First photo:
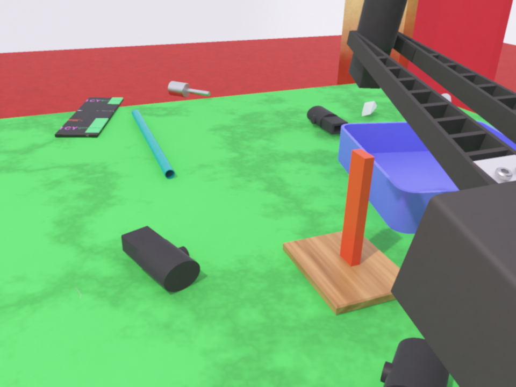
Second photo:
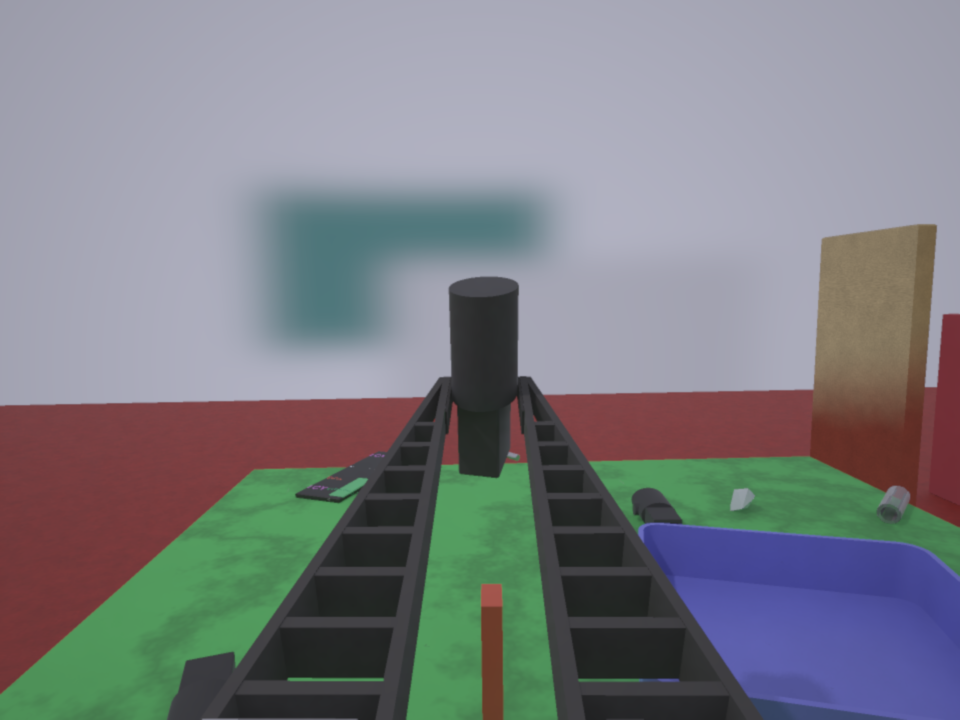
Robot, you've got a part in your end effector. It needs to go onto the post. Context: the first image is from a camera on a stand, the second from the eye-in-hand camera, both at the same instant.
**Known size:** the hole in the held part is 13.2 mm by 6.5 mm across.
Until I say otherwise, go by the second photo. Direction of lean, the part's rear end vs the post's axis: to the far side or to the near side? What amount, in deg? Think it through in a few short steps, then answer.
If it were straight, the part would be seen about 74° from end-on
It's seen about 60° from end-on
Its rear end leans 74 - 60 = 14° to the near side, so its leading end points to the far side
=> Near side, 14°
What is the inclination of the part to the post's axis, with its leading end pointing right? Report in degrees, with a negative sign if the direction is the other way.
0
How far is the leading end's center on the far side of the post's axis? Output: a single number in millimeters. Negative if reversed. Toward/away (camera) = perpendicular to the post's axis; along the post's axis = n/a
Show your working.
The second photo: leading end at (485, 460), post at (491, 594)
The first photo: leading end at (363, 80), post at (363, 153)
Let g be the gap along the axis, d the offset away from the second photo's camera, and s the offset to the right in the second photo
s ≈ -1.2 mm
In the second photo it looks 35.7 mm out along the axis: 0.88 g + 0.47 d = 35.7
In the first photo it looks -4.2 mm across the axis (right is positive): -0.58 d + 0.81 s = -4.2
Solving: g = 37.6 mm, d = 5.6 mm
=> 5.6
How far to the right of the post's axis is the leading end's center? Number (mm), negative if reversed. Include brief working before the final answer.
Leading end at (485, 460), post at (491, 594)
Gap along the axis ≈ 37.7 mm
Pushed straight on, it lands at (487, 585)
Its miss has a component of 4.3 px left
Scale that way ≈ 3.46 px/mm
Offset = 4.3 / 3.46 = 1.2 mm
=> -1.2
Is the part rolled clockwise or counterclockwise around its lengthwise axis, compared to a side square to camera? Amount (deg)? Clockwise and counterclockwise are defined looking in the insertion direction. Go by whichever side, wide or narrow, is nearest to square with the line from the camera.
Clockwise, 13°
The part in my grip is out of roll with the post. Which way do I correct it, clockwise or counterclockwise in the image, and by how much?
Counterclockwise, by 12°.
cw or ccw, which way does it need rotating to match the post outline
ccw
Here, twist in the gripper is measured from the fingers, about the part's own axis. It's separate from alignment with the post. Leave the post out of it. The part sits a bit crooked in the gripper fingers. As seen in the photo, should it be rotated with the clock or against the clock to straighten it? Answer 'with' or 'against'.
against
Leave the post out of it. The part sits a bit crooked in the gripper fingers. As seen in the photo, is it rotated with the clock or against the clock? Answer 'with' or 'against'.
with
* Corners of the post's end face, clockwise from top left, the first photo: (351, 150), (361, 148), (374, 157), (364, 158)
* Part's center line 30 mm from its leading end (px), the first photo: (379, 21)
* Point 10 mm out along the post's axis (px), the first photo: (365, 135)
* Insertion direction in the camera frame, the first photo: [-0.03, 0.89, 0.45]
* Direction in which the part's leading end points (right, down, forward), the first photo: [-0.12, 0.77, 0.62]
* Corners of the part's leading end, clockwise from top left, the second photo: (473, 443), (510, 447), (499, 479), (458, 474)
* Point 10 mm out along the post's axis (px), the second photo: (491, 561)
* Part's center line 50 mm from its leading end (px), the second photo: (484, 289)
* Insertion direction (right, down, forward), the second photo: [0.01, 0.99, 0.12]
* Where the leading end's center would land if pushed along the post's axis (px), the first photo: (355, 150)
